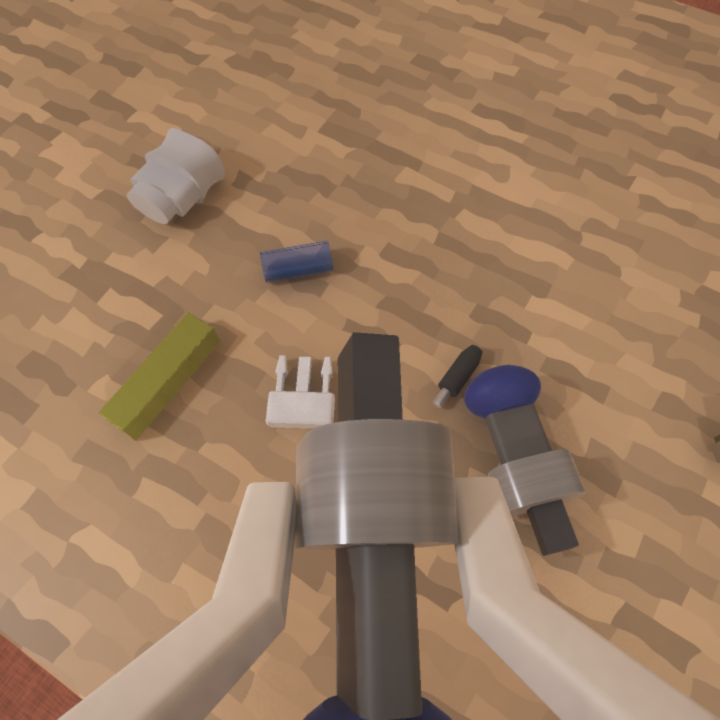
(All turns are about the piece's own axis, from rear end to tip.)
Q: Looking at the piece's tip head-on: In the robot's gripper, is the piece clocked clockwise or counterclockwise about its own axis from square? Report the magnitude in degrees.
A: counterclockwise, 15 deg
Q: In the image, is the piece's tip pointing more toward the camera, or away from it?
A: away
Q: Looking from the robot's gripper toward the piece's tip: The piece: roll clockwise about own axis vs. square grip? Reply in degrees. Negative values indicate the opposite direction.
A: +15
